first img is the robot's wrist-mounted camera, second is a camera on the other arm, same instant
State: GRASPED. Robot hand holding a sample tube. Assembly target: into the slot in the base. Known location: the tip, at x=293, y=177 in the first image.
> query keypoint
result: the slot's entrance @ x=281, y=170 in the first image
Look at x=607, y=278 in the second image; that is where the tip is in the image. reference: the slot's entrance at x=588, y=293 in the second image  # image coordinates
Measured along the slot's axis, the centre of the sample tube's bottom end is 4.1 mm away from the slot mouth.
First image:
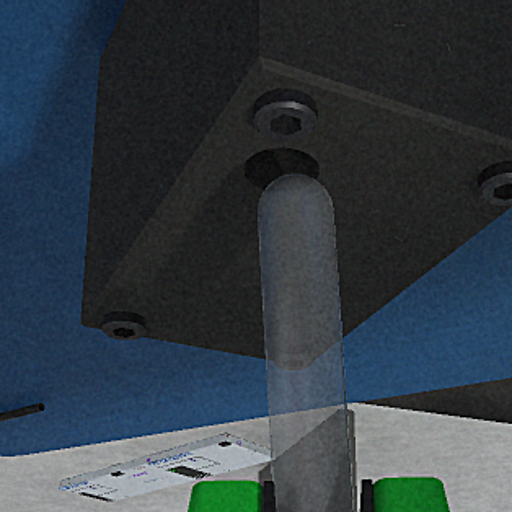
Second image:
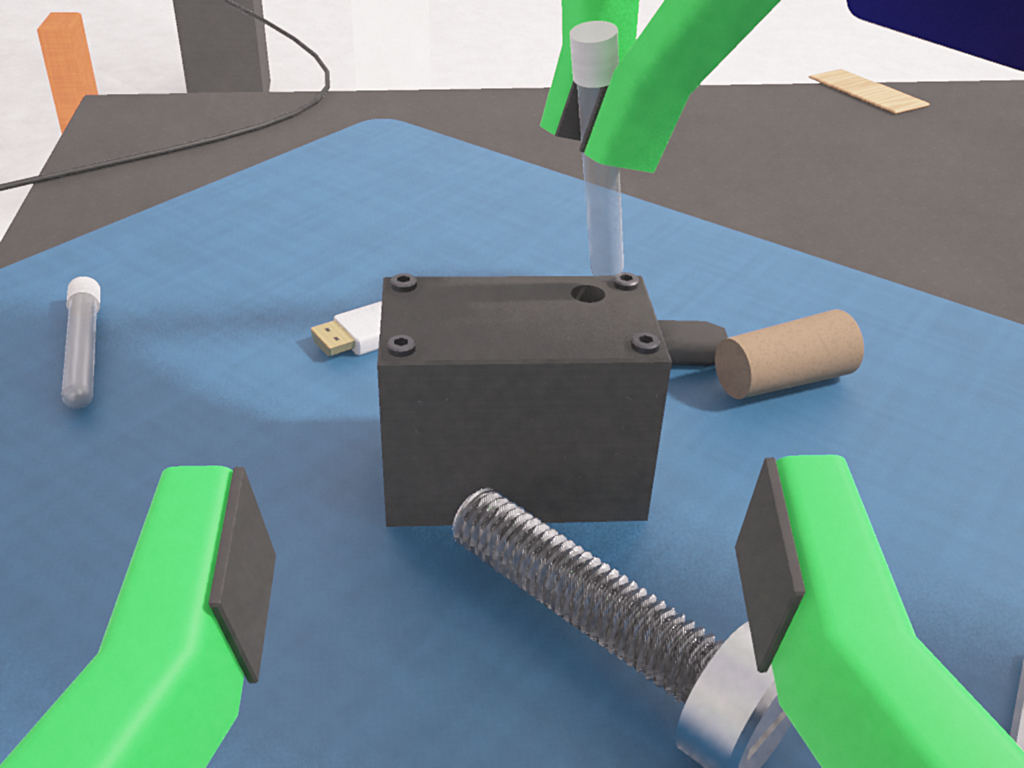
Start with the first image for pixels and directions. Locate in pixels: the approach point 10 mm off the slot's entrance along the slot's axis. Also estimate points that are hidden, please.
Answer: x=282, y=245

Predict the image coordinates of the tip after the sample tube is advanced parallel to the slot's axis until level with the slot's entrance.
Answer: x=293, y=146

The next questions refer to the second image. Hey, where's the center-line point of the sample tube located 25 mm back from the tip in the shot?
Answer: x=602, y=195

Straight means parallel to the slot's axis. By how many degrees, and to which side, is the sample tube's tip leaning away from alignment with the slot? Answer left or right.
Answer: 7 degrees, right

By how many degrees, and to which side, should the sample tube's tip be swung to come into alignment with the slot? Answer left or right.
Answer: 7 degrees, left

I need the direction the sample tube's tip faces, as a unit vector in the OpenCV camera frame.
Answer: [0.11, 0.72, 0.69]

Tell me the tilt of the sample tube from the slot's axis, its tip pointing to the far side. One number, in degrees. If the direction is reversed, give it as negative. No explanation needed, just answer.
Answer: 9

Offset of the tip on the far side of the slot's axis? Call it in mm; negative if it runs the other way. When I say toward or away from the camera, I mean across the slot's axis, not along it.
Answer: 2

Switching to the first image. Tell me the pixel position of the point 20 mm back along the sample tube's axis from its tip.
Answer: x=304, y=352

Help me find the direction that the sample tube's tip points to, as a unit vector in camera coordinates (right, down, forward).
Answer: [-0.06, -0.98, 0.16]

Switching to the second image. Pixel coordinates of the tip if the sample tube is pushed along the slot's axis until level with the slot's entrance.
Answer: x=606, y=291

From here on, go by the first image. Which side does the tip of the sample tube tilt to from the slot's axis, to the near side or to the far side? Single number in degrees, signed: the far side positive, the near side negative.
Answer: -11

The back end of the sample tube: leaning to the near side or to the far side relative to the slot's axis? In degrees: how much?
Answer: 11 degrees to the far side
